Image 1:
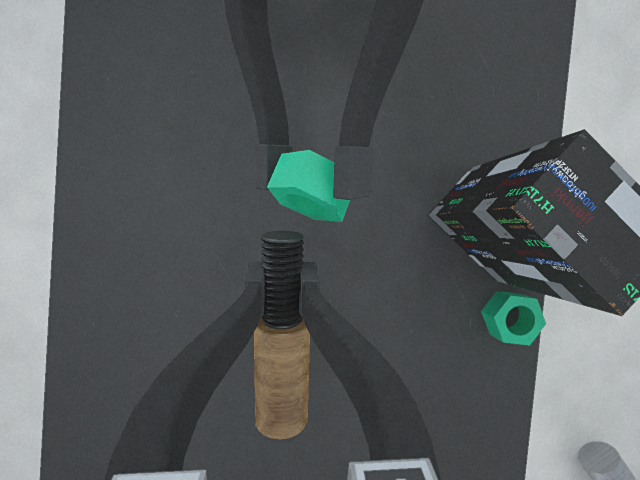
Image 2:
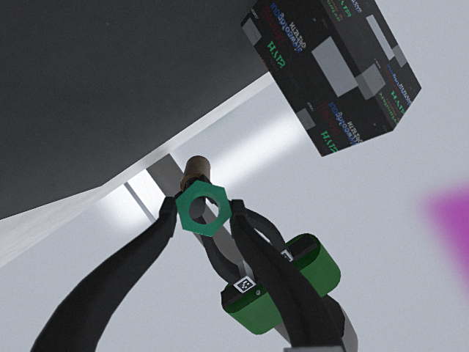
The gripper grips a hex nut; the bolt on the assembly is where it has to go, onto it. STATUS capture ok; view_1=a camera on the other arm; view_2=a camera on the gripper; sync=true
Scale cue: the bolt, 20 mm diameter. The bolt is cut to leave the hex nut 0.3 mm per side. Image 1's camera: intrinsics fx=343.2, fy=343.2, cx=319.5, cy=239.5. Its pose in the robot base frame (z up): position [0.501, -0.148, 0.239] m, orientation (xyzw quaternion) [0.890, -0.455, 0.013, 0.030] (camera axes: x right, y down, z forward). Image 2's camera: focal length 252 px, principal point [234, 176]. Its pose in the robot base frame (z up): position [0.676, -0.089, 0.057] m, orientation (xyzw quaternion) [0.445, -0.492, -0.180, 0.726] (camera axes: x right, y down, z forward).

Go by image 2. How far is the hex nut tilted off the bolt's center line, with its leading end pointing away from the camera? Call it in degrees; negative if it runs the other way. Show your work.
Leading end at [203, 210]
10 mm back along its center line: [203, 208]
If it were straight, that would be at [203, 217]
The difference has a component of 7.4 px nearer to the camera
At about 1.36 px/mm, that's 7.4 / 1.36 = 5.4 mm
Its back end leans asin(5.4 / 10) = 33° that way, so its leading end points further from the camera
=> 33
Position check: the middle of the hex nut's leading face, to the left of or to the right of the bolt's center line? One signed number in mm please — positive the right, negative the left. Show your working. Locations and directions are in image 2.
Leading end at [203, 210], bolt at [192, 207]
Gap along the axis ≈ 14.2 mm
Pushed straight on, it lands at [204, 201]
Its miss has a component of 11.2 px to the right
Scale that way ≈ 1.34 px/mm
Offset = 11.2 / 1.34 = 8.4 mm
=> 8.4
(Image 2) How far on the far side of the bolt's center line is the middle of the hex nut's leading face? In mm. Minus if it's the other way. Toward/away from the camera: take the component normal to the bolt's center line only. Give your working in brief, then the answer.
Image 2: leading end at [203, 210], bolt at [192, 207]
Image 1: leading end at [305, 205], bolt at [282, 235]
Let g be the gap along the axis, d the offset away from image 2's camera, and s the offset to the right in image 2
s ≈ 8.3 mm
In image 2 it looks 0.9 mm out along the axis: 0.45 g + 0.89 d - 0.04 s = 0.9
In image 1 it looks 13.3 mm out along the axis: 0.97 g - 0.17 d - 0.17 s = 13.3
Solving: g = 14.2 mm, d = -5.8 mm
=> -5.8
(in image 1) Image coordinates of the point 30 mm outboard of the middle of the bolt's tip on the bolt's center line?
[283, 168]
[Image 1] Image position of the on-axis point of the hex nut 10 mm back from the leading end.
[313, 185]
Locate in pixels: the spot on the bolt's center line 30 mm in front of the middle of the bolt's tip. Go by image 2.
[189, 228]
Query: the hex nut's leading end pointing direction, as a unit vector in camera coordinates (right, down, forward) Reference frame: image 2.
[-0.13, 0.24, 0.96]
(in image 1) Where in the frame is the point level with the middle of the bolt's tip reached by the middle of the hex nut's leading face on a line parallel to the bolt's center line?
[304, 236]
